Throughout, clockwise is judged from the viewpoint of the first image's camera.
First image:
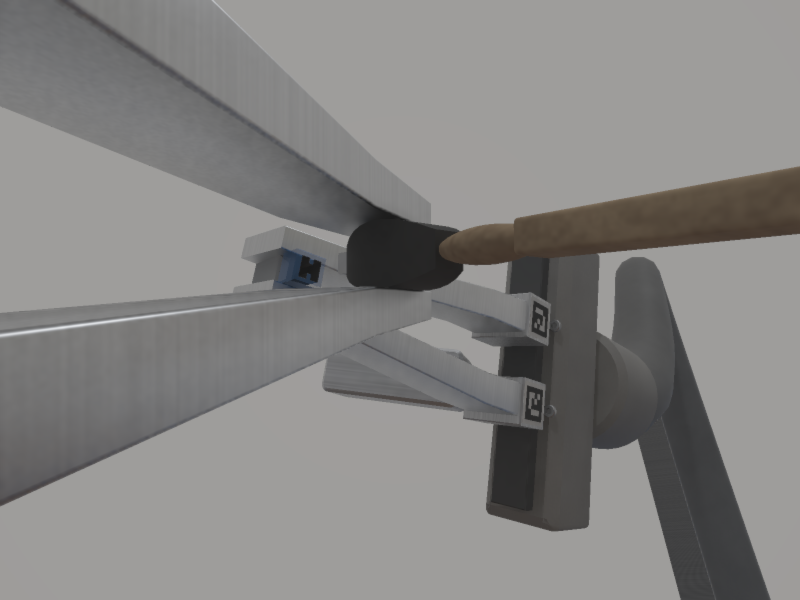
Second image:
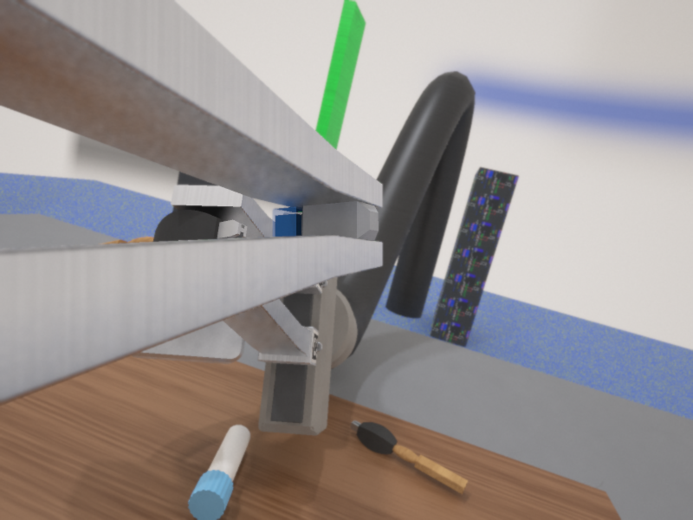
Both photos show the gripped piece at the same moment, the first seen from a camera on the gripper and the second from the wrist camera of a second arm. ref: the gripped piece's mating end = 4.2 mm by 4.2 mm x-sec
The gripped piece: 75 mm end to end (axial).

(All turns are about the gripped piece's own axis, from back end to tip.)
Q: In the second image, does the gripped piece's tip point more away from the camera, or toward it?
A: toward

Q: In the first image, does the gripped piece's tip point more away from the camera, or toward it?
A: away
